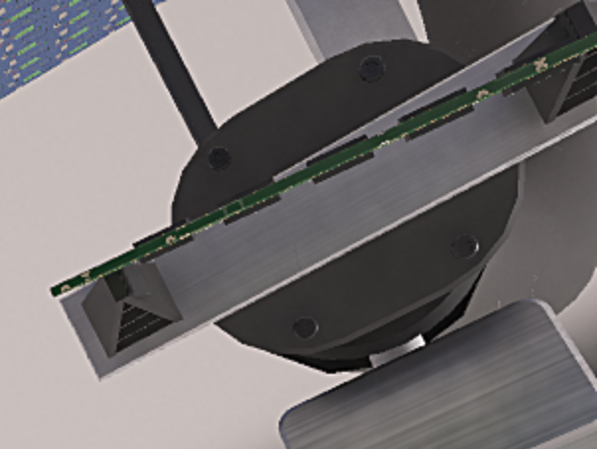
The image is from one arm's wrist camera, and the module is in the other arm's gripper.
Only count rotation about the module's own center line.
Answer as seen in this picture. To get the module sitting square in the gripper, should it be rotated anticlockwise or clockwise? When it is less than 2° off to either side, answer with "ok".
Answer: anticlockwise
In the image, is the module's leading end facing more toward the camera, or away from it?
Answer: toward
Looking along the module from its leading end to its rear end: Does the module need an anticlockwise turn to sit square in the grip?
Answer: yes
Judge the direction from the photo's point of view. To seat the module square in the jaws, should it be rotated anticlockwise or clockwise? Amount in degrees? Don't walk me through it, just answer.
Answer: anticlockwise, 5°
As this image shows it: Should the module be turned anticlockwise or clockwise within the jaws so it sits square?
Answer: anticlockwise
